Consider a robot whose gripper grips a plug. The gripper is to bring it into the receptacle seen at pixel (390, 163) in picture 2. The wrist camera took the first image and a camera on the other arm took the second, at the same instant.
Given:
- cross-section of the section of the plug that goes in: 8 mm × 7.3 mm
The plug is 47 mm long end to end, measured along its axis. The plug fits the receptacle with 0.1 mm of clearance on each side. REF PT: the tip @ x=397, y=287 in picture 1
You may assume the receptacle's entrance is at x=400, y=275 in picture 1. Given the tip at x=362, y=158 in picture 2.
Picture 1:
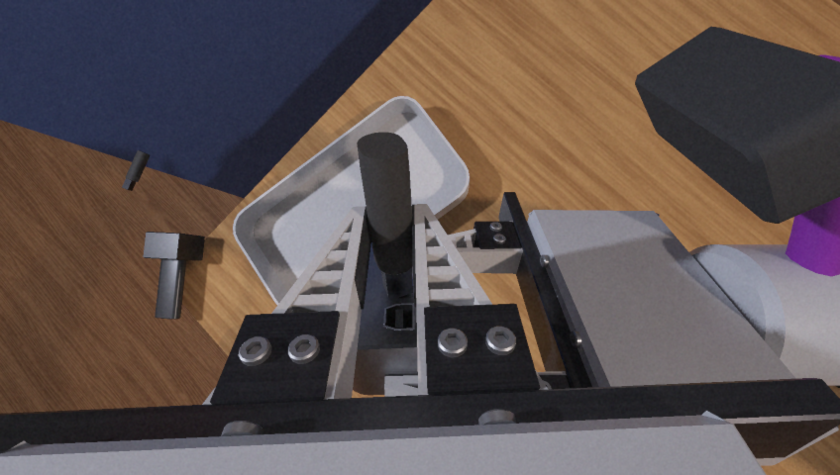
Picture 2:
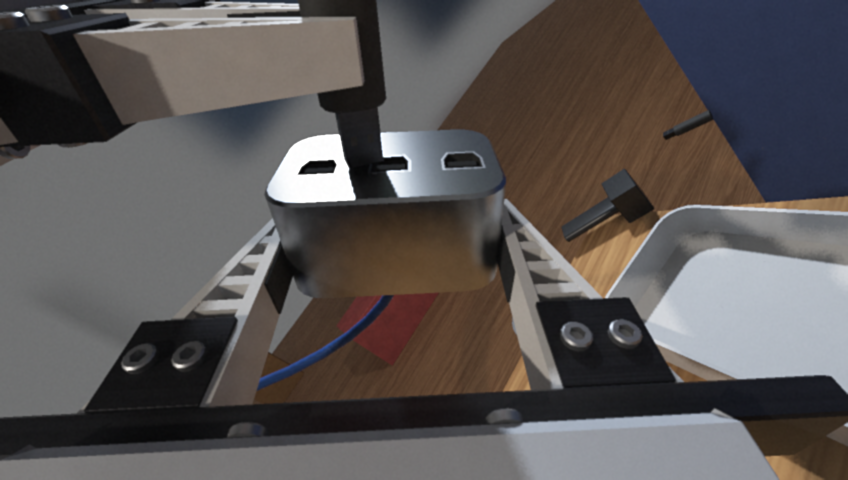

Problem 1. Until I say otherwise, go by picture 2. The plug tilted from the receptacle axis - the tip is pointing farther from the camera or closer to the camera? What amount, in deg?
0 degrees
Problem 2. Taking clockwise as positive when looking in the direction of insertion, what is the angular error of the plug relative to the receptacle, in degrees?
-19°
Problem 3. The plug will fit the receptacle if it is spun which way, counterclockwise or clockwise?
clockwise
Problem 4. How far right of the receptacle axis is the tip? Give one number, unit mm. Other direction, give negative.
-6
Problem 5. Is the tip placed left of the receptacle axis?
Yes
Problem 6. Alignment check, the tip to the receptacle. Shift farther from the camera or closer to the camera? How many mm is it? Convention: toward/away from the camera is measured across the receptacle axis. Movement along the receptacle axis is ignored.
Closer, 1 mm
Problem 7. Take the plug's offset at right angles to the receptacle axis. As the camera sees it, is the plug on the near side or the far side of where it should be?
the far side
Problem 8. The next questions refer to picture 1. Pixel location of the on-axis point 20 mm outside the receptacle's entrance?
x=395, y=226
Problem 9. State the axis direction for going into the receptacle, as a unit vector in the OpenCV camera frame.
[0.02, 0.76, 0.65]
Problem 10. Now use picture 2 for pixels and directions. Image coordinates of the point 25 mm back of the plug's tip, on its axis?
x=342, y=31
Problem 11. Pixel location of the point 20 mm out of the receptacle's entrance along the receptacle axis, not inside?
x=380, y=67
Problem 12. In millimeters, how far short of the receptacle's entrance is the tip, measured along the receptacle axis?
1 mm
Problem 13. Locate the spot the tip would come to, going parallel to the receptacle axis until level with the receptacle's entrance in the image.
x=363, y=163
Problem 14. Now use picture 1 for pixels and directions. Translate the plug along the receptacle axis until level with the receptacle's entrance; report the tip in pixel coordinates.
x=397, y=290
